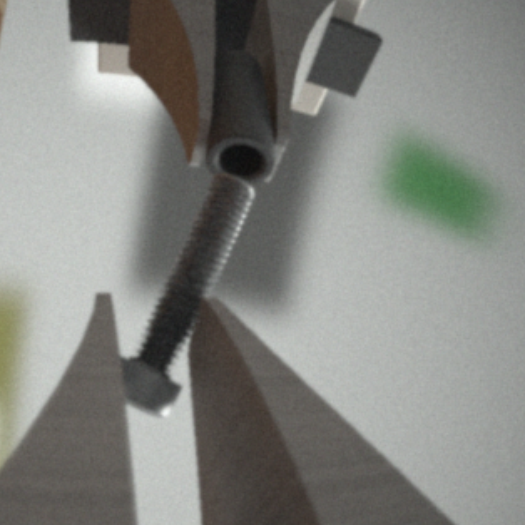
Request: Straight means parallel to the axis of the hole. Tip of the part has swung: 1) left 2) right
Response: 2

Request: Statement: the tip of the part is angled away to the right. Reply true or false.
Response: true

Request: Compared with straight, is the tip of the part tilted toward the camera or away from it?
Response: The tip is tilted 16° toward the camera.

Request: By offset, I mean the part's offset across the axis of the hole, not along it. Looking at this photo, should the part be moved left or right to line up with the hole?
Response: It should be moved right.

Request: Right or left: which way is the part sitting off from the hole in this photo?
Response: left
